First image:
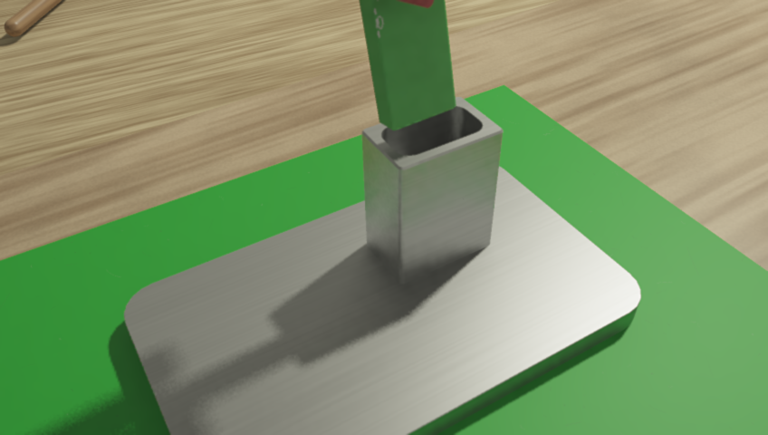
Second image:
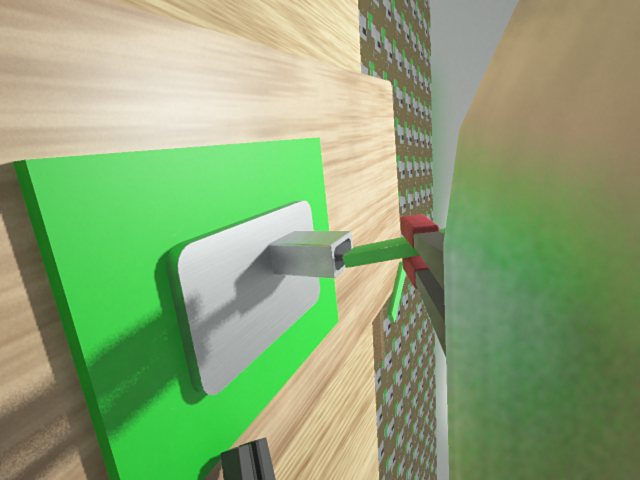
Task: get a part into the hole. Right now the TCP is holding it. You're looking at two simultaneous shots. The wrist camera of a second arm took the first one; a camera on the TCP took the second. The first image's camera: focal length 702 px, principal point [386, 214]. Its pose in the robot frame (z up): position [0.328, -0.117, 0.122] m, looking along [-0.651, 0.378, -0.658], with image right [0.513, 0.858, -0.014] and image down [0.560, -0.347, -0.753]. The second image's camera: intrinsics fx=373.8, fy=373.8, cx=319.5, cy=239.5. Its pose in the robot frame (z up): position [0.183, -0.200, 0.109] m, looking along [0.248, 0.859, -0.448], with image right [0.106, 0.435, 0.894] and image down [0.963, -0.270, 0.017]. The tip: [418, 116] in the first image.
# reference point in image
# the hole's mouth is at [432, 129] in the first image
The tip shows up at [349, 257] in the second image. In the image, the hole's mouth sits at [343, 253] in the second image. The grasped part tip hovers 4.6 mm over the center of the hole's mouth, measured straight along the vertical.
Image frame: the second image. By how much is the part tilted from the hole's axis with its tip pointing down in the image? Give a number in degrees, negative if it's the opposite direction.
12
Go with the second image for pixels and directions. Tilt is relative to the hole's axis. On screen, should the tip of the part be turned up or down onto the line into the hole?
up
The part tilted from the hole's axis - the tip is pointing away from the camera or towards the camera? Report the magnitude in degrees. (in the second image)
Away, 5 deg
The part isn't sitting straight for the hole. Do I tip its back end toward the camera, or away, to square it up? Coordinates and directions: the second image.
Away
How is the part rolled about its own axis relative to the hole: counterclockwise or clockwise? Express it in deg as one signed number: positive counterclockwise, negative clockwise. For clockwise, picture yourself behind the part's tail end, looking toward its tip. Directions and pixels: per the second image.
0
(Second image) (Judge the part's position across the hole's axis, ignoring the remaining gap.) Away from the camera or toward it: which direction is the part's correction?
Away from the camera.
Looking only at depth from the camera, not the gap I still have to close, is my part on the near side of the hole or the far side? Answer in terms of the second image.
It's on the near side.
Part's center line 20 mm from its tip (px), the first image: [404, 12]
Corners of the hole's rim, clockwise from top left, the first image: [374, 131], [457, 102], [489, 127], [404, 159]
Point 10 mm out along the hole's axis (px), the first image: [433, 85]
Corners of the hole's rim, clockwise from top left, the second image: [333, 248], [350, 236], [352, 258], [335, 272]
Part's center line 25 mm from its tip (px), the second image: [403, 246]
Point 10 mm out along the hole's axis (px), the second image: [364, 254]
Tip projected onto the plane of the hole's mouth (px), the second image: [340, 256]
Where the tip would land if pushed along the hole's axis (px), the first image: [417, 135]
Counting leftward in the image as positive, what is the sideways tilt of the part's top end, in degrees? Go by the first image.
8°
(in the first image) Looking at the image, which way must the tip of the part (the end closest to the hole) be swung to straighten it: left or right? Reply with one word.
left
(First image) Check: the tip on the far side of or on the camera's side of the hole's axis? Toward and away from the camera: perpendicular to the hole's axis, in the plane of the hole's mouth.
Camera's side
